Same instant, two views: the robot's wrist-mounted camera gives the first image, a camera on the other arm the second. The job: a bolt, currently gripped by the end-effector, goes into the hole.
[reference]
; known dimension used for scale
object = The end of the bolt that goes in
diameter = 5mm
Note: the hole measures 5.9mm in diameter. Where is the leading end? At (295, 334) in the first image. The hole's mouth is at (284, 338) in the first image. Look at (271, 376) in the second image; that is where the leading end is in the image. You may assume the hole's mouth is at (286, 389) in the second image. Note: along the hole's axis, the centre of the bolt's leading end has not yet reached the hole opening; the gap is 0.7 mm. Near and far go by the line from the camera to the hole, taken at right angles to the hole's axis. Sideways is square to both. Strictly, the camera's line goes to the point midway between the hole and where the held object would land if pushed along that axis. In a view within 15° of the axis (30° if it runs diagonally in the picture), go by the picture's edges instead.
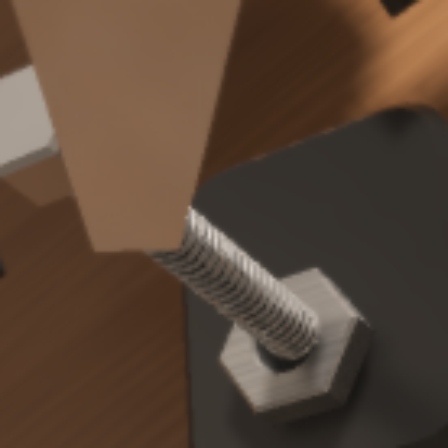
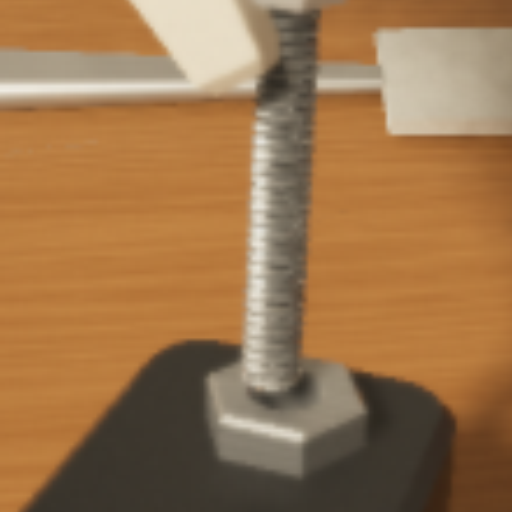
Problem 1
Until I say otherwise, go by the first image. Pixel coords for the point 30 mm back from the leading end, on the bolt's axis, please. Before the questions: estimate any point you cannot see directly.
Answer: (92, 167)
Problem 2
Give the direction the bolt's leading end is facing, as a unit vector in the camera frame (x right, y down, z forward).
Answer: [0.50, 0.31, 0.81]
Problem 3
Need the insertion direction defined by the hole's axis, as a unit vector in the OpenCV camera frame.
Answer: [0.50, 0.31, 0.81]
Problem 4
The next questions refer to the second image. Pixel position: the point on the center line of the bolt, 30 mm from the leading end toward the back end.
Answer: (289, 31)
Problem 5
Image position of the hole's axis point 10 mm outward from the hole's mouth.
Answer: (292, 279)
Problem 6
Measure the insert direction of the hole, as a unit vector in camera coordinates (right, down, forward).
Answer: [-0.06, 0.95, 0.30]
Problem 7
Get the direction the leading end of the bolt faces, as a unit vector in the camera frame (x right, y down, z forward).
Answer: [-0.06, 0.95, 0.30]
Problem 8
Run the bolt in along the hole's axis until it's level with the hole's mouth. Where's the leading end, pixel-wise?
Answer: (271, 383)
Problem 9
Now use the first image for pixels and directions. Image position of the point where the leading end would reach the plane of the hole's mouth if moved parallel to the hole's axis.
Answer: (299, 337)
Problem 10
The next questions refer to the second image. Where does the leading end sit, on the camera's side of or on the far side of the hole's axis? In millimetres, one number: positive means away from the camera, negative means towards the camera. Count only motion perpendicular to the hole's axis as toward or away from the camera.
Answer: 0.8
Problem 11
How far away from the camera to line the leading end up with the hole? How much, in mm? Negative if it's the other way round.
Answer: -0.8
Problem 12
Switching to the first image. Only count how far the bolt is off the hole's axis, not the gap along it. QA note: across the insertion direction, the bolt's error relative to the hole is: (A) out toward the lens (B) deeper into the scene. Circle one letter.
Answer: A
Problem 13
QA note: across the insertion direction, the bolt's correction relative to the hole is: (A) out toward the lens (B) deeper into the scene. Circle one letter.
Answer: B
